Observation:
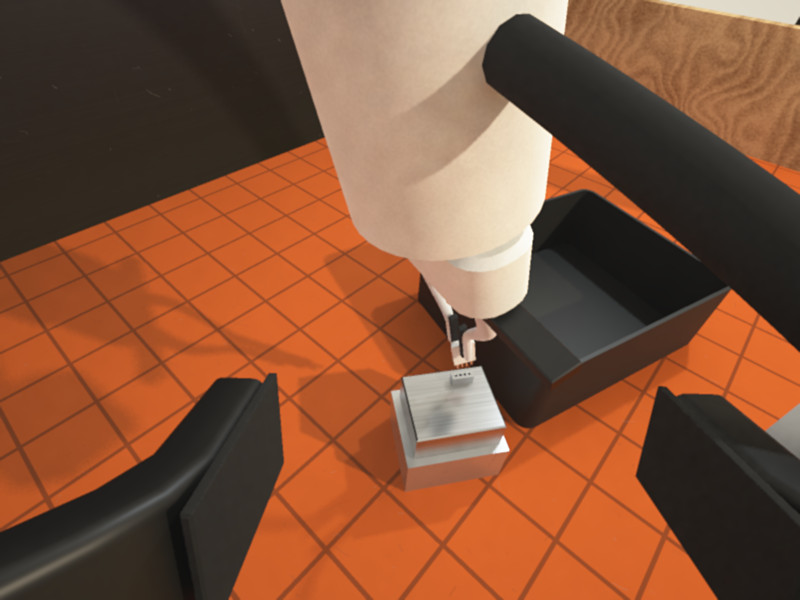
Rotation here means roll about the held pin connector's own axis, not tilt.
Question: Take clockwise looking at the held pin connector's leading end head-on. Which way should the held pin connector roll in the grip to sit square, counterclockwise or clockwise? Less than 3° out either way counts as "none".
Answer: clockwise
